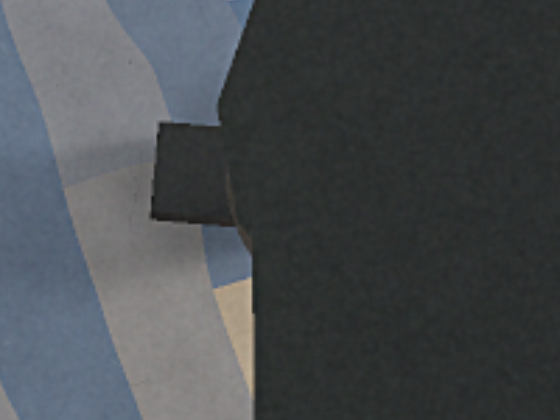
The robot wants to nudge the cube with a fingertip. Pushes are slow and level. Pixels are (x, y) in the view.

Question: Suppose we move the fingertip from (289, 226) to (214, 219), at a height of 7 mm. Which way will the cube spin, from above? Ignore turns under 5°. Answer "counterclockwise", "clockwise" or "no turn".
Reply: clockwise
